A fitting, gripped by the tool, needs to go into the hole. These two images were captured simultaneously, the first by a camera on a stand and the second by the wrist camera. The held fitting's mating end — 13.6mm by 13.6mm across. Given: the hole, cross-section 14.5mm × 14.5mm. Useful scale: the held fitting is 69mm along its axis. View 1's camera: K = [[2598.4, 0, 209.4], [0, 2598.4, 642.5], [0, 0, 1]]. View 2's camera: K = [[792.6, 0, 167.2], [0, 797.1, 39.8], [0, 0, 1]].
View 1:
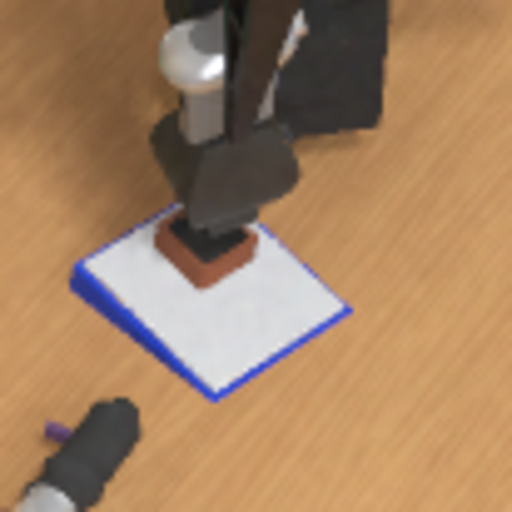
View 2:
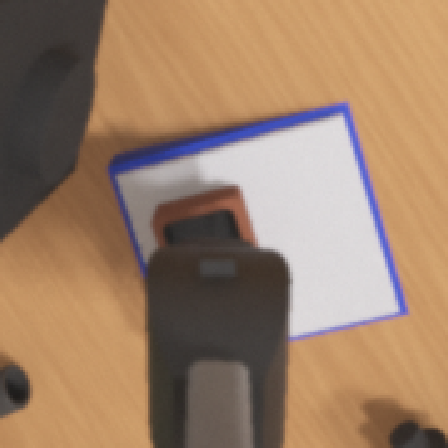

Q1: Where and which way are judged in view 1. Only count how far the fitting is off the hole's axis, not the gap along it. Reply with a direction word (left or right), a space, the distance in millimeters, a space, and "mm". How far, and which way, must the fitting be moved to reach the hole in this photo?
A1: left 2.7 mm
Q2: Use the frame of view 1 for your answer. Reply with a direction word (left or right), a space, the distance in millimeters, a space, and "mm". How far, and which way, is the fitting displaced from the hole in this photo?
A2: right 2.7 mm
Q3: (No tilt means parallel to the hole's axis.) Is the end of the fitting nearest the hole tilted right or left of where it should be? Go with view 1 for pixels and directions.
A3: right
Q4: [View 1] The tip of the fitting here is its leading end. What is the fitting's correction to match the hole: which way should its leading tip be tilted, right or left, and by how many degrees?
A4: Left, 5.9 degrees
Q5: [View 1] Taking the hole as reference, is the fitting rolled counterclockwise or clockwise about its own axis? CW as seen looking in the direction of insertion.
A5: clockwise
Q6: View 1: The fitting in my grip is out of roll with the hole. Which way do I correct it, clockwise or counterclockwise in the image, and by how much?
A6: Counterclockwise, by 17.7°.
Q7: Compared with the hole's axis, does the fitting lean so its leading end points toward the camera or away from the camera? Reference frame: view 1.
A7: away
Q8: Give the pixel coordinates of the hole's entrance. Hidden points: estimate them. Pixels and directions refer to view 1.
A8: x=207, y=231
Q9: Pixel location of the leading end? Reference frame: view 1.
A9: x=223, y=210
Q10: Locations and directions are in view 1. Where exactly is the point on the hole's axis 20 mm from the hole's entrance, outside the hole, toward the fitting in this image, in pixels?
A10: x=218, y=177
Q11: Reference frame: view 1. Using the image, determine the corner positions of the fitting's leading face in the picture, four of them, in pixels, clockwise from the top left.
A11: x=191, y=200, x=235, y=184, x=255, y=221, x=211, y=237
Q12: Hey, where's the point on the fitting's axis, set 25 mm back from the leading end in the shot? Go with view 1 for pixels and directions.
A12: x=225, y=150
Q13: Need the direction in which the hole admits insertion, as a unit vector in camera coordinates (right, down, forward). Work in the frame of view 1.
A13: [-0.13, 0.51, 0.85]
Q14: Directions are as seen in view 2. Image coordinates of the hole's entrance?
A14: x=207, y=251
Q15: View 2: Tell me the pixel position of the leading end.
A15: x=216, y=265
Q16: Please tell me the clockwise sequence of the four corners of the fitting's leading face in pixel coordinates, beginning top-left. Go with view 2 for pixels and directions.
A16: x=185, y=237, x=248, y=239, x=247, y=292, x=185, y=291
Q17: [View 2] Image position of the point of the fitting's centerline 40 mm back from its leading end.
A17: x=217, y=435
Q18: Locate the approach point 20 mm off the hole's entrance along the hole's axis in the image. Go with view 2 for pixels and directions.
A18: x=200, y=300
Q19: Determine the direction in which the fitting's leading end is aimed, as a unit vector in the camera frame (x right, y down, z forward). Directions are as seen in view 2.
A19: [0.05, -0.32, 0.94]
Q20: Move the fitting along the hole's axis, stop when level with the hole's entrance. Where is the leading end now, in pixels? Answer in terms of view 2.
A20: x=218, y=243
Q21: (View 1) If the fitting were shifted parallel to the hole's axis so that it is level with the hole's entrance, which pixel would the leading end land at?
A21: x=218, y=237
